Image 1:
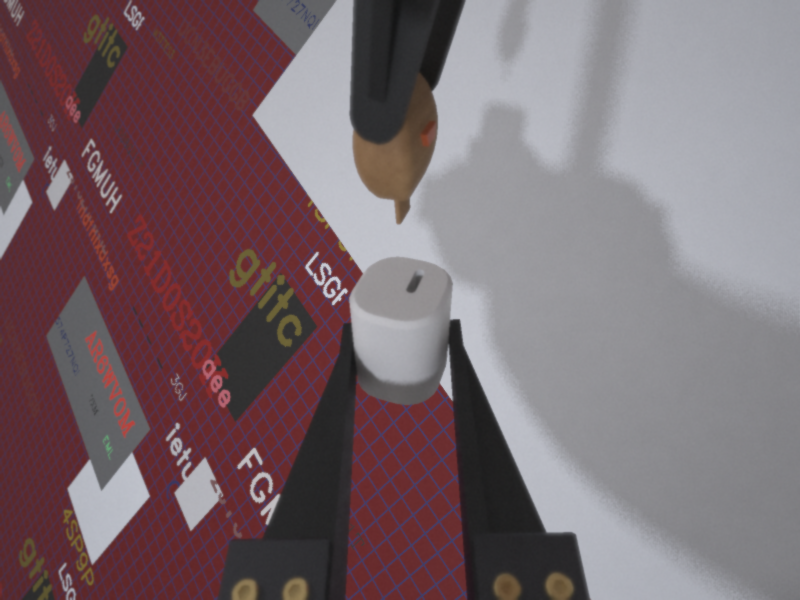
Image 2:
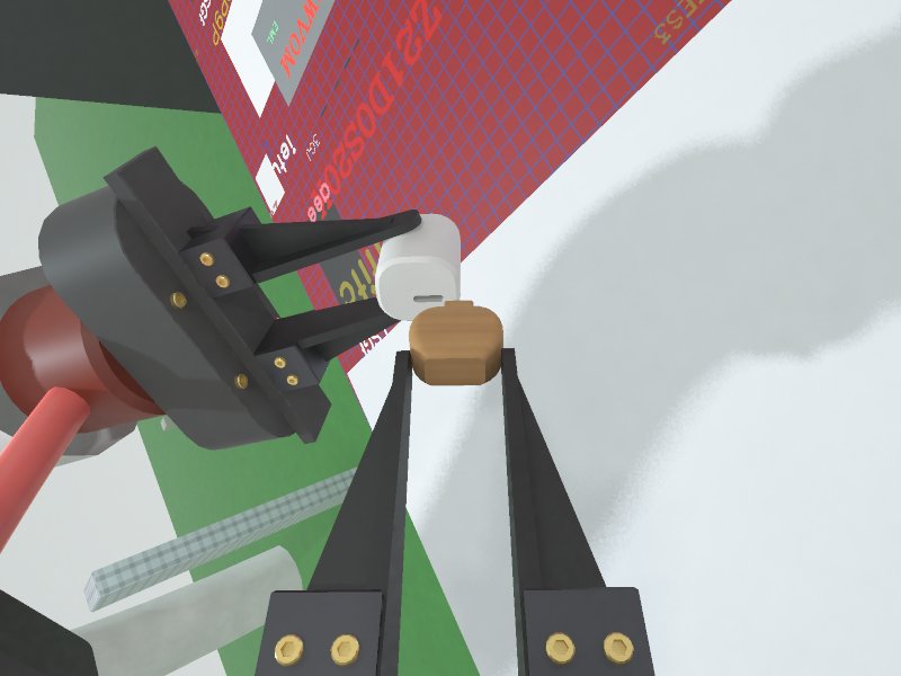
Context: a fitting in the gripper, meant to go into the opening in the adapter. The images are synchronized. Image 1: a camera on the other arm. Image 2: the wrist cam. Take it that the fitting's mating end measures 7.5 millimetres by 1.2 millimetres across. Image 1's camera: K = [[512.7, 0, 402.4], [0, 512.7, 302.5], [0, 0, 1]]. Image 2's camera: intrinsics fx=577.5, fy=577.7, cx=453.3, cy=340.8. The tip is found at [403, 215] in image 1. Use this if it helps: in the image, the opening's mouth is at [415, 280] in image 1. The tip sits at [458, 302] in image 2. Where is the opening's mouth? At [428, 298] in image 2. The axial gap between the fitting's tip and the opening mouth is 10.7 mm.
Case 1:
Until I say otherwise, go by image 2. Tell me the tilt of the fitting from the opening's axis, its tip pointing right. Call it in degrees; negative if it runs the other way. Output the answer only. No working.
1
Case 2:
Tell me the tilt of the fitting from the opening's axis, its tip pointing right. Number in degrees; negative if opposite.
1
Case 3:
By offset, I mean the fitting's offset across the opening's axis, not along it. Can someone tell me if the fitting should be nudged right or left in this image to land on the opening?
It should be nudged left.
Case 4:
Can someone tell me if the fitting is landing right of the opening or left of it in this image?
It's landing right of it.
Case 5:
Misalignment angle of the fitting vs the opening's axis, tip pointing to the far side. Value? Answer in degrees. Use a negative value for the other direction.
3
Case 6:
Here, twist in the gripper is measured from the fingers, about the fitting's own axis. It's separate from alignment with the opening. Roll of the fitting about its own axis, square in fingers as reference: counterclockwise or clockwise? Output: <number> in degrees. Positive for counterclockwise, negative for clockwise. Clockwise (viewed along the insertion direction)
0
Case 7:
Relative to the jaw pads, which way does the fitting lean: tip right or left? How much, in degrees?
Right, 1 deg
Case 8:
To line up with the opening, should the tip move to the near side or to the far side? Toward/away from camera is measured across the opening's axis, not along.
Far side
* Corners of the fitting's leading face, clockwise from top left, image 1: [406, 207], [411, 207], [400, 225], [395, 224]
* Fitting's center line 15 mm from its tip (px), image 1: [398, 154]
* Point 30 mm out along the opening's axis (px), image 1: [417, 157]
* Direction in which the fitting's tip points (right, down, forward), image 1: [0.07, 0.74, 0.67]
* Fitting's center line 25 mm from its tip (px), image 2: [455, 360]
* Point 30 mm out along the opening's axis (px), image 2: [422, 369]
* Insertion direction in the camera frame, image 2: [0.01, -0.62, 0.79]
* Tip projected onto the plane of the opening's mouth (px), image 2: [459, 280]
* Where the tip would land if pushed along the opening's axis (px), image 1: [403, 254]
